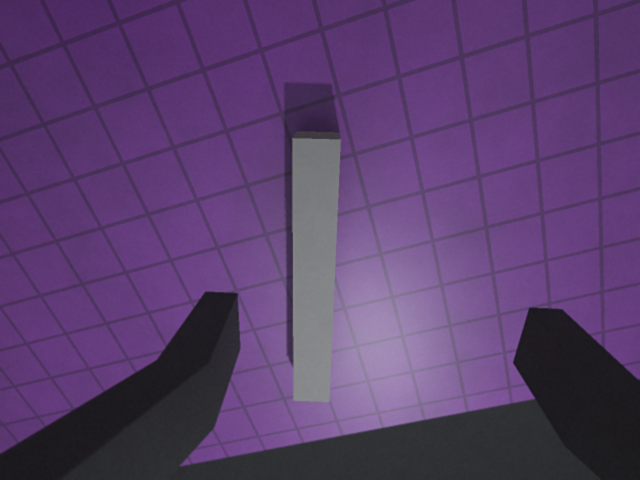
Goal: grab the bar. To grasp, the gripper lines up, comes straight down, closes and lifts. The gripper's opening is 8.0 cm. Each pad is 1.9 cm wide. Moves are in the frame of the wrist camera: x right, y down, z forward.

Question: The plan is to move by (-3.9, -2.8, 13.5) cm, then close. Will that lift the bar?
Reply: Yes.

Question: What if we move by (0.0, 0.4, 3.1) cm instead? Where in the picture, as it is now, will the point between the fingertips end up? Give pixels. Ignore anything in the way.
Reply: (366, 321)

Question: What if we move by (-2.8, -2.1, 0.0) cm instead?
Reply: (281, 256)

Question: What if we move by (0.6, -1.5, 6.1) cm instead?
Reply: (370, 262)

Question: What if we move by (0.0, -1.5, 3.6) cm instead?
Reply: (365, 266)
